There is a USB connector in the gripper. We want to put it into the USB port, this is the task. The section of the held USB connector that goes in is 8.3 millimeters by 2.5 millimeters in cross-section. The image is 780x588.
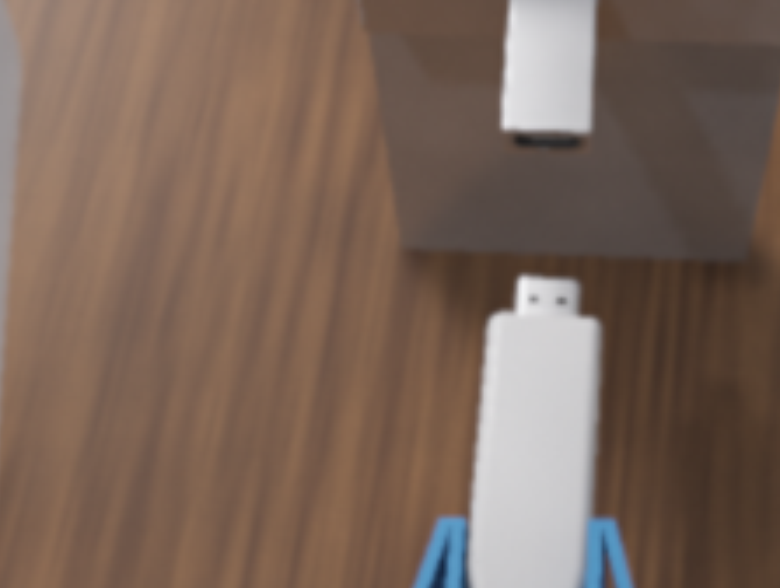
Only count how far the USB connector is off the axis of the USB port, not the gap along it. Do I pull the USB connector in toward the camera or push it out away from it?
Pull it in toward the camera, 6.9 mm.
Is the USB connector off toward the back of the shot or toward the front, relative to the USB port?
Toward the back
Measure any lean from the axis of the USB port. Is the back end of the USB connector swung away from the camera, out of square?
No
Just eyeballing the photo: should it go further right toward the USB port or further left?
It should go further left.
